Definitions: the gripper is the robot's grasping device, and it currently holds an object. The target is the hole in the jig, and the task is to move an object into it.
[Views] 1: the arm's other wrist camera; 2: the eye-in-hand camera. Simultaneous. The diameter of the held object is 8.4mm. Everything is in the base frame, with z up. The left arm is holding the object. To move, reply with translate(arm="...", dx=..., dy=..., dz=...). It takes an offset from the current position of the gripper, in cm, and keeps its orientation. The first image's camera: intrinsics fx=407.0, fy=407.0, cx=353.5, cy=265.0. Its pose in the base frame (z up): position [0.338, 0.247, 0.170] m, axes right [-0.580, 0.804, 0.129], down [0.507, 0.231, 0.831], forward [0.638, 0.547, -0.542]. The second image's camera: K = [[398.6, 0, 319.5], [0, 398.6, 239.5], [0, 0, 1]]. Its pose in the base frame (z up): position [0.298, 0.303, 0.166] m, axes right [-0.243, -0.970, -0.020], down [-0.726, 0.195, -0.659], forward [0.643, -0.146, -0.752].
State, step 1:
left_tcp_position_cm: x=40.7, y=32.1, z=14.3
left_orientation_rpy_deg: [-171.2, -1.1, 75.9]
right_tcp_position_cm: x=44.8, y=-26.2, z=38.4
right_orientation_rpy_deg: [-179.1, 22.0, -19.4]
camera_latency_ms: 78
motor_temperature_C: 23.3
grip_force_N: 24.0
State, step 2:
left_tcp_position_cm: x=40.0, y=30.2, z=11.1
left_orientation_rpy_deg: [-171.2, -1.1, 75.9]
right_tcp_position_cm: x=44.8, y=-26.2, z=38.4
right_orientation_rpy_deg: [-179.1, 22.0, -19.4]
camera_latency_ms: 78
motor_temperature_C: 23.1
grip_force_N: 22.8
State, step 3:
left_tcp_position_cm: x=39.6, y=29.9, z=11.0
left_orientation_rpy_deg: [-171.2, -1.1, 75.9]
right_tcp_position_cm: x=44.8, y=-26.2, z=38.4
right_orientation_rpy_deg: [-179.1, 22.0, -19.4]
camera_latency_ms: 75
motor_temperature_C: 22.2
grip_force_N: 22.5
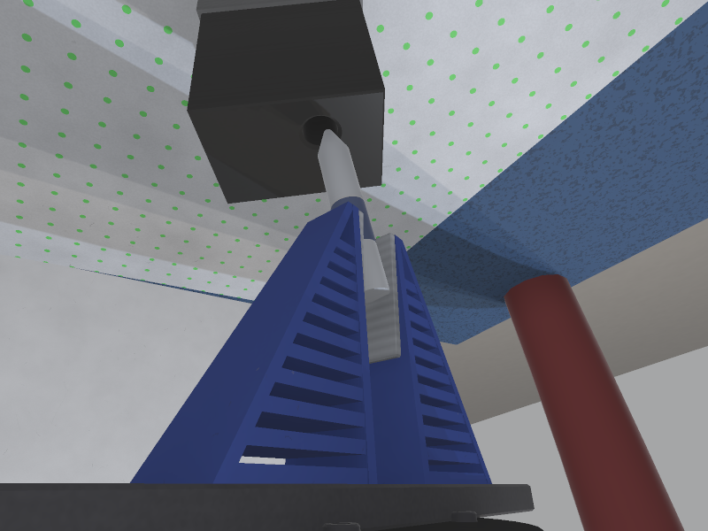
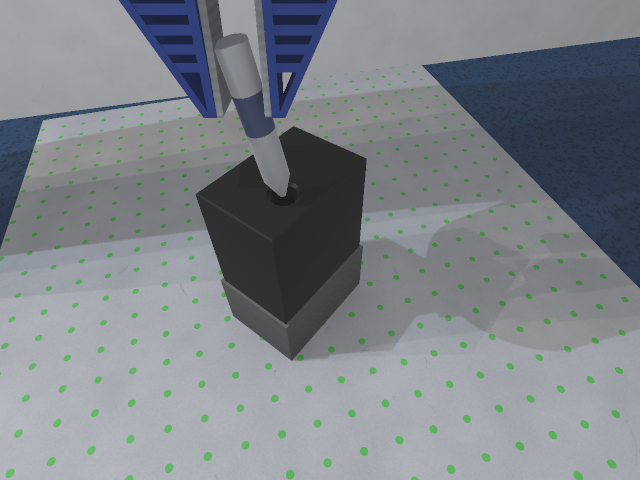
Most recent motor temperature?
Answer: 22.2 C
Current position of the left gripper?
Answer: x=39.6, y=29.9, z=11.0
